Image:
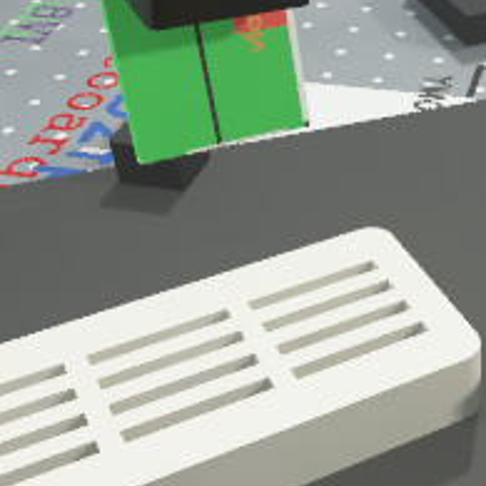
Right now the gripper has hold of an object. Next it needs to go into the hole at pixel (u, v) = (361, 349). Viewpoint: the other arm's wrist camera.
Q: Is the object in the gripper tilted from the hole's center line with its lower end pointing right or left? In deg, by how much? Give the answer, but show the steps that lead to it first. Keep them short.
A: Lower end at (227, 143)
10 mm back along its center line: (212, 69)
If it were straight, that would be at (214, 76)
The difference has a component of 2.1 px left
At about 7.86 px/mm, that's 2.1 / 7.86 = 0.3 mm
Its top leans asin(0.3 / 10) = 2° that way, so its lower end points right
Answer: 2° right
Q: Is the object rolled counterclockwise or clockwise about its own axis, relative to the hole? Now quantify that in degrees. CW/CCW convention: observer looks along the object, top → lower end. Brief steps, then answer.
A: Across its lower end, its midline runs from (140, 163) to (307, 124)
Matched to the hole, that would run from (138, 162) to (309, 125)
So it's rolled about 3° counterclockwise
Answer: 3° counterclockwise
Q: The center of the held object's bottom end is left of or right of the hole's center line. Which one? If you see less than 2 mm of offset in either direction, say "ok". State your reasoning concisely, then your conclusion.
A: Lower end at (227, 143), hole at (361, 349)
Gap along the axis ≈ 45.4 mm
Pushed straight in, it lands at (271, 382)
Its miss has a component of 93.6 px left
Scale that way ≈ 6.02 px/mm
Offset = 93.6 / 6.02 = 15.5 mm
Answer: Left
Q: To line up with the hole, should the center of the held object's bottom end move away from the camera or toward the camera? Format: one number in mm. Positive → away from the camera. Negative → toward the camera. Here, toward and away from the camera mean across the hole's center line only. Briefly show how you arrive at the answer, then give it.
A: Lower end at (227, 143), hole at (361, 349)
Gap along the axis ≈ 45.4 mm
Pushed straight in, it lands at (271, 382)
Its miss has a component of 20.0 px toward the camera
Scale that way ≈ 4.04 px/mm
Offset = 20.0 / 4.04 = 5.0 mm
Answer: 5.0
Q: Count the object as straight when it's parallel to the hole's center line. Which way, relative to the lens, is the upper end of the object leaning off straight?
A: Away from the lens
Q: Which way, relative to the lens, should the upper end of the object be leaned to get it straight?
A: Toward the lens
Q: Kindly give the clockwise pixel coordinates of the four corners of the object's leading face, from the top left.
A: (137, 161), (304, 123), (311, 126), (142, 165)
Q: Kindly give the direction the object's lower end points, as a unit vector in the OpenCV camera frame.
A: [0.07, 0.88, 0.47]
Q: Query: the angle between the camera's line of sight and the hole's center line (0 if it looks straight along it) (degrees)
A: 48
